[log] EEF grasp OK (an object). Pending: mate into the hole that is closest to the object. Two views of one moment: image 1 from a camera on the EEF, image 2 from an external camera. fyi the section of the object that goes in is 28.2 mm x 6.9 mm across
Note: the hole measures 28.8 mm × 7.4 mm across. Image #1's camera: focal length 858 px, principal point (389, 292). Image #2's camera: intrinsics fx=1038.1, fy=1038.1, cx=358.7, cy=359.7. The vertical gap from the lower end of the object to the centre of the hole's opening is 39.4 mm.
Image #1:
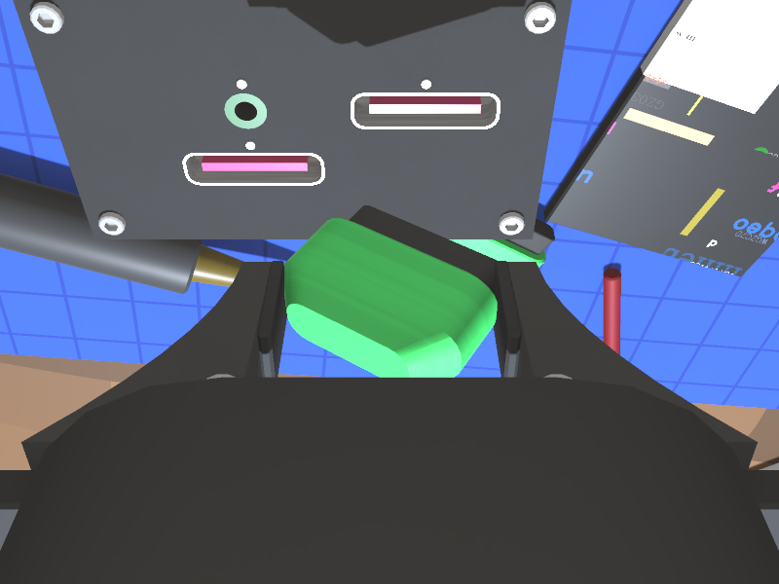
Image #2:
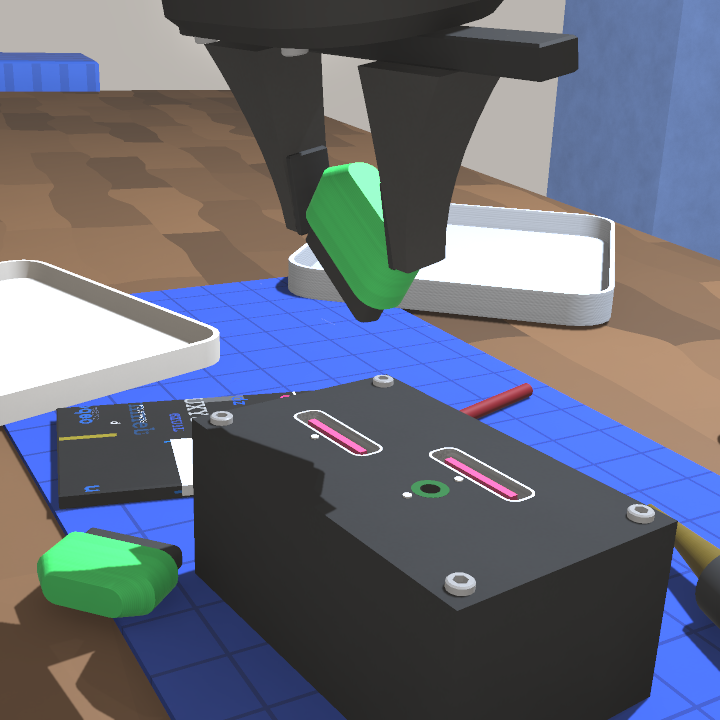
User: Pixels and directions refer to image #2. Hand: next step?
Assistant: Tilt the object's rear end 19 degrees left and 27 degrees away from the camera, pivoting on its leading end. Then slide it straight in.
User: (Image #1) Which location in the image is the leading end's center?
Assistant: (430, 245)
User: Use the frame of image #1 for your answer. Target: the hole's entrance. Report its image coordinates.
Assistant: (425, 111)
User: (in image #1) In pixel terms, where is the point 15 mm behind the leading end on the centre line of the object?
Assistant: (383, 301)
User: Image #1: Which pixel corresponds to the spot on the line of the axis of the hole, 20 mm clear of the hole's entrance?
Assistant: (428, 174)
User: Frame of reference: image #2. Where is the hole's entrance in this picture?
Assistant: (336, 431)
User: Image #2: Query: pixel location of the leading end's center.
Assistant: (341, 278)
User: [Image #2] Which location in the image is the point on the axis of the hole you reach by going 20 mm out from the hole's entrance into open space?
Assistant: (339, 355)
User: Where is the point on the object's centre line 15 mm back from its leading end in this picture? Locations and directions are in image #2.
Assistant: (364, 231)
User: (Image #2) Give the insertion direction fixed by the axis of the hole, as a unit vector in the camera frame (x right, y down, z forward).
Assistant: [-0.04, 0.94, 0.34]
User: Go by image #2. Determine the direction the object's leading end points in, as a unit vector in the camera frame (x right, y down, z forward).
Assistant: [-0.36, 0.64, 0.68]
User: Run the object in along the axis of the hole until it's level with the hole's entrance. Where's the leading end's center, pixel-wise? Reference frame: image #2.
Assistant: (336, 432)
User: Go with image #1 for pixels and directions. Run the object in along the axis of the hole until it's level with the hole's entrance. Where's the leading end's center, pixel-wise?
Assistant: (424, 110)
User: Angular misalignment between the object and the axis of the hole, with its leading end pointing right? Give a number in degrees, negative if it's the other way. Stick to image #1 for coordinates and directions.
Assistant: 32
